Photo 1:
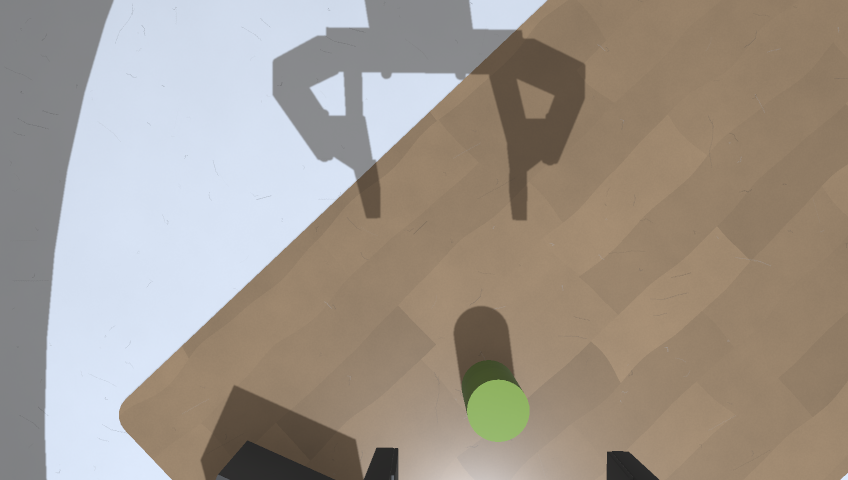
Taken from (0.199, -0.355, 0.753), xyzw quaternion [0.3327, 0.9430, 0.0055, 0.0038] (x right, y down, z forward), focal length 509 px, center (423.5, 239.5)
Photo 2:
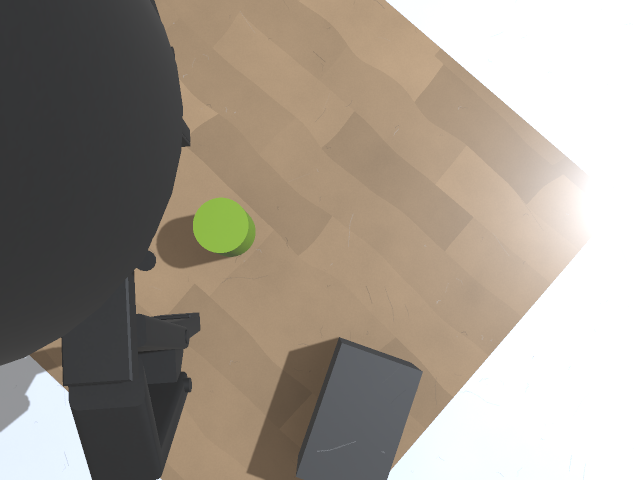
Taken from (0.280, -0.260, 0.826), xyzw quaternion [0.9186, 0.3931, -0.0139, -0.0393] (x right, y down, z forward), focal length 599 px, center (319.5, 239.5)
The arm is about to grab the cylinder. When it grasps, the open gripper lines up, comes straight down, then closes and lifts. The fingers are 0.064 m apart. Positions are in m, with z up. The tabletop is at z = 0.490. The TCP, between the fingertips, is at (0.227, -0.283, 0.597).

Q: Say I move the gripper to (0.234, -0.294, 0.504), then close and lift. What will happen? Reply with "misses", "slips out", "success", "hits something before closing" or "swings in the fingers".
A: hits something before closing

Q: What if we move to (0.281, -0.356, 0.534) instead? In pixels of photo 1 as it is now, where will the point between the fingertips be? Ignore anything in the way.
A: (277, 350)

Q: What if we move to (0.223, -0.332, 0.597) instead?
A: (412, 342)

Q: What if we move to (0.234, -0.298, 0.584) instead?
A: (451, 431)

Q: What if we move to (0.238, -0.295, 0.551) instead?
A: (442, 412)

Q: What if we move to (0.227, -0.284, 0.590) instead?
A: (496, 459)

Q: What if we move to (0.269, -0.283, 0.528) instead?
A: (404, 458)

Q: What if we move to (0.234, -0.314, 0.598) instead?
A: (421, 408)

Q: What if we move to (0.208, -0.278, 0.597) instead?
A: (560, 446)
